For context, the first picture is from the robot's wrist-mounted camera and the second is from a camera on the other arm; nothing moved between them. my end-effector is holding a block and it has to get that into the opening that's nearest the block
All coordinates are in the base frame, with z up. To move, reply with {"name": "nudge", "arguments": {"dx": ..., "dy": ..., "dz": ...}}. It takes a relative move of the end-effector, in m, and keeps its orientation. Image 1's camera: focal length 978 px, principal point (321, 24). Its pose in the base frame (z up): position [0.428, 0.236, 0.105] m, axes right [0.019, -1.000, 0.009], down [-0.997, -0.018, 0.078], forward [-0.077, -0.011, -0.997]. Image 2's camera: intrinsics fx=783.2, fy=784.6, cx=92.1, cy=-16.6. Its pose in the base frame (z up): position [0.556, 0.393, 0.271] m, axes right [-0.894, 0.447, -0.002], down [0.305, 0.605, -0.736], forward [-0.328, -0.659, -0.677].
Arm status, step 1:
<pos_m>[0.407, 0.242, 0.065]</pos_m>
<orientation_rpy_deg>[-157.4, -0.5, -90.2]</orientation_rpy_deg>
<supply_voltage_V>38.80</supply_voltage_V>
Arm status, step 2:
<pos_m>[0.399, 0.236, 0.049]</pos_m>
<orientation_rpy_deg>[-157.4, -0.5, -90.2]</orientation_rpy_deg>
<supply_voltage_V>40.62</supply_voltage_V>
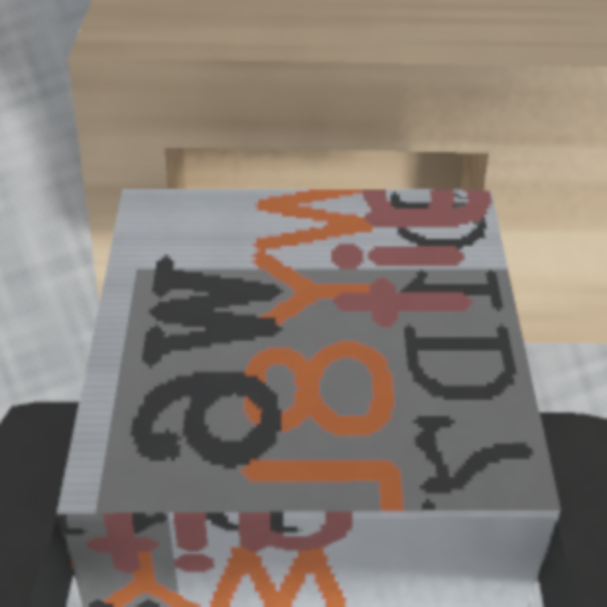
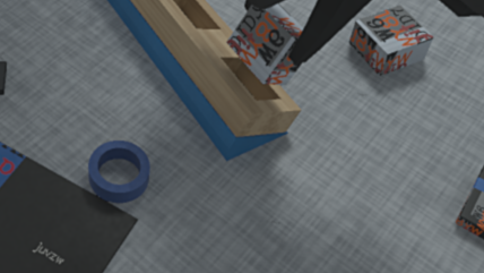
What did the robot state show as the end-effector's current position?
[0.399, 0.236, 0.049]
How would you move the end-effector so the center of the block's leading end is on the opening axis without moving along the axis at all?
{"name": "nudge", "arguments": {"dx": -0.004, "dy": -0.001, "dz": -0.002}}
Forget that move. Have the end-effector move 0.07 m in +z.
{"name": "nudge", "arguments": {"dx": 0.000, "dy": 0.000, "dz": 0.070}}
